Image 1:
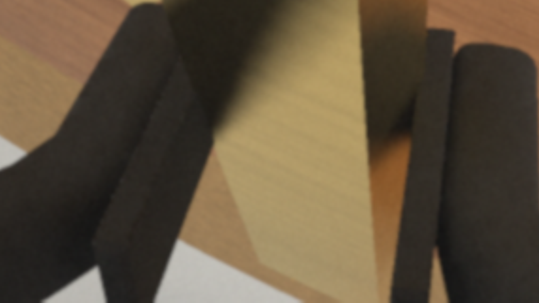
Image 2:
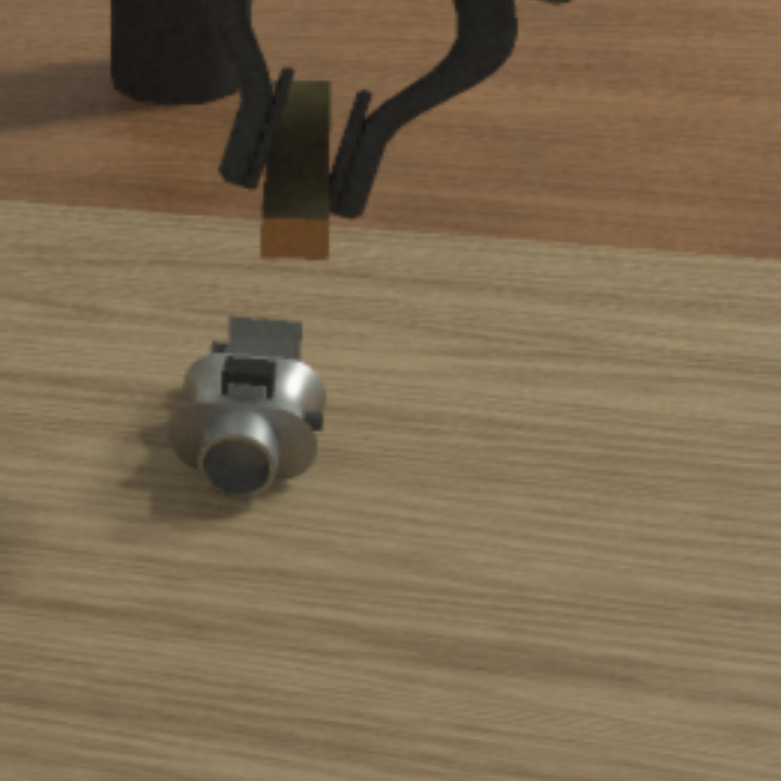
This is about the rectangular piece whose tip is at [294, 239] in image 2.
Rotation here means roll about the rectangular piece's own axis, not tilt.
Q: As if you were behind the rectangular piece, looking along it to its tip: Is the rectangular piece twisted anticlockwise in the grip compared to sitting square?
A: no
